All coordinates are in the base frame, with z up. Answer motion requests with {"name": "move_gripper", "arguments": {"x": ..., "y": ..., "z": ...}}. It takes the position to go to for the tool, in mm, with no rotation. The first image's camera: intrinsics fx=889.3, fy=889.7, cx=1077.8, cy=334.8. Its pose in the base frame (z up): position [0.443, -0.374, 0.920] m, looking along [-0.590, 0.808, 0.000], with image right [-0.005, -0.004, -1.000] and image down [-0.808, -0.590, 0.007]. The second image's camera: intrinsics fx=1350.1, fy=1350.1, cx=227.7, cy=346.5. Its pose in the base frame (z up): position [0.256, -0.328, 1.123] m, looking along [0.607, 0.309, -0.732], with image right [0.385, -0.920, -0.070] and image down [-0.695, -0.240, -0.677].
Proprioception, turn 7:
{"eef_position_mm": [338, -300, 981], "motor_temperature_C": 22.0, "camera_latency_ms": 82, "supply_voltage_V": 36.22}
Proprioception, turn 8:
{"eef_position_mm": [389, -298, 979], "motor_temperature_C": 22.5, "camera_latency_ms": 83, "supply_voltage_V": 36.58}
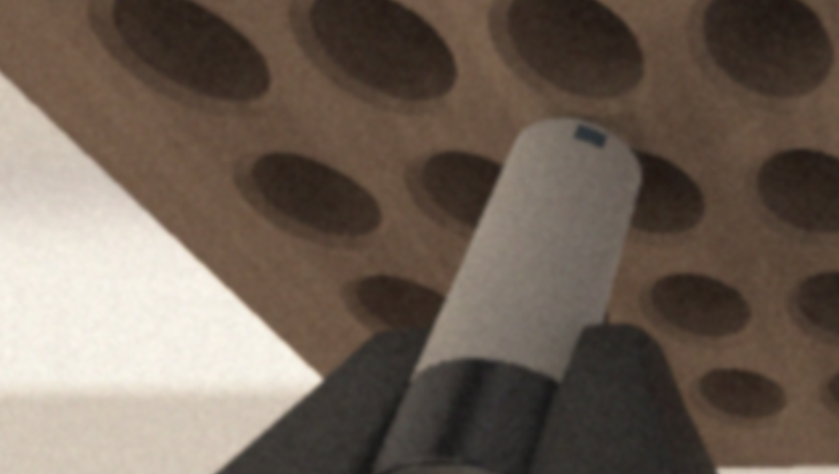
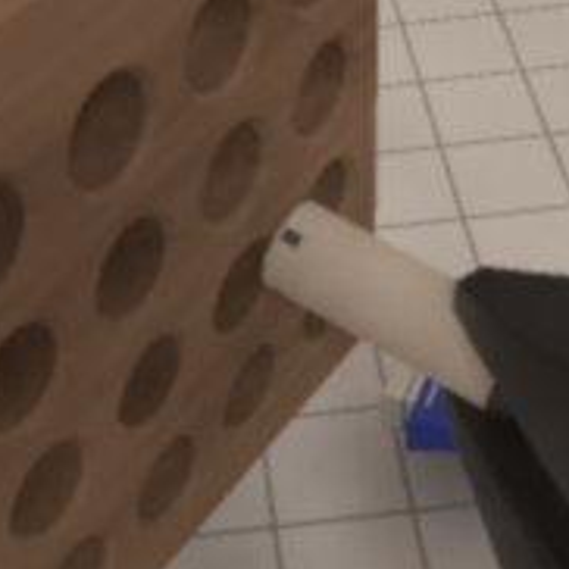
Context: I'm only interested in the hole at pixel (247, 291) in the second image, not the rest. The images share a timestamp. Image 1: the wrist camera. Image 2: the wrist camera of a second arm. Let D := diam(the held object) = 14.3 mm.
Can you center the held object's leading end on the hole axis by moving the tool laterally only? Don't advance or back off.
{"name": "move_gripper", "arguments": {"x": 381, "y": -296, "z": 974}}
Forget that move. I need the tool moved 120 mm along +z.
{"name": "move_gripper", "arguments": {"x": 389, "y": -298, "z": 1099}}
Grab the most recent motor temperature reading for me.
22.5 C
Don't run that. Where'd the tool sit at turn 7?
[338, -300, 981]
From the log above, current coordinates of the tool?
[389, -298, 979]
